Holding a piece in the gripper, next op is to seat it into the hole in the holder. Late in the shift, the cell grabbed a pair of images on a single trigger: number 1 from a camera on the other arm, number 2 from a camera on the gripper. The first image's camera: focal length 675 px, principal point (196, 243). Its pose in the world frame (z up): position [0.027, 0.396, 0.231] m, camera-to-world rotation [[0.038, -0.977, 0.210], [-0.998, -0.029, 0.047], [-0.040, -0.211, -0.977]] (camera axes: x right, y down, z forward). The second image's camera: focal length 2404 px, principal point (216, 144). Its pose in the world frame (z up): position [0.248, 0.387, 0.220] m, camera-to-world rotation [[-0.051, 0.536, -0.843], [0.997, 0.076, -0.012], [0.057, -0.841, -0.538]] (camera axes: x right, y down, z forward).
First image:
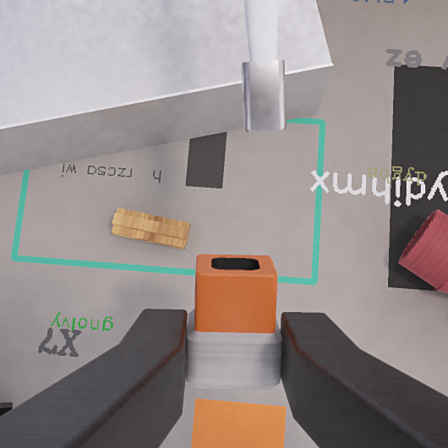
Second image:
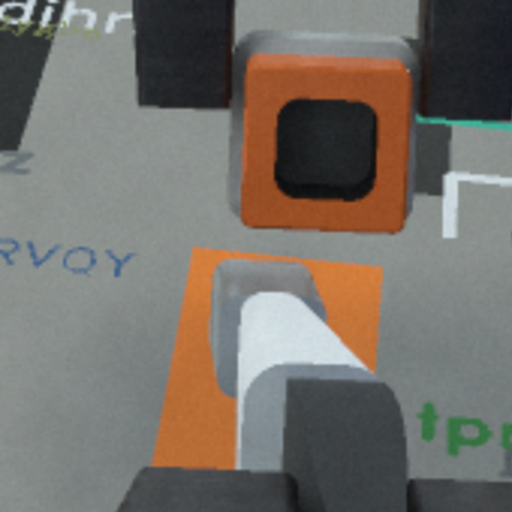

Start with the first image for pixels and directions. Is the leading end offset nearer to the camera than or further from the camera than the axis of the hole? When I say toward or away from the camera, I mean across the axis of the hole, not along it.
Further
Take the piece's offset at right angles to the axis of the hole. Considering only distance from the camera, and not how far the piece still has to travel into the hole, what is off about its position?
It is too far from the camera
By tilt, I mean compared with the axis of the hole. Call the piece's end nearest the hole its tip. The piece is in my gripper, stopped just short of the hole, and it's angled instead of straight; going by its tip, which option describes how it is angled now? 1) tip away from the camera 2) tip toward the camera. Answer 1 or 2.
2
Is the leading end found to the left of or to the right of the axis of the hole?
Right
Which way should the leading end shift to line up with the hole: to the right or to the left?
Left
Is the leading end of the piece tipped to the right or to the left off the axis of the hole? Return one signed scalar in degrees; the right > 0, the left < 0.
4
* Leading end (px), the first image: (264, 130)
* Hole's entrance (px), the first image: (235, 263)
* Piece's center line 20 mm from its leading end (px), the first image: (261, 31)
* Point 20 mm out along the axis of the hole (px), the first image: (238, 165)
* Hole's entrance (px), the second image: (326, 149)
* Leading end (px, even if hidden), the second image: (260, 308)
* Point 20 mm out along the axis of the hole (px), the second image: (331, 178)
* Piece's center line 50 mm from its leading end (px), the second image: (312, 483)
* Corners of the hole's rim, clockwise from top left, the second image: (277, 97), (379, 101), (374, 202), (273, 198)
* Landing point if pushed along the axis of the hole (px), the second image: (261, 255)
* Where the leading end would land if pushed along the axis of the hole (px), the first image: (259, 251)
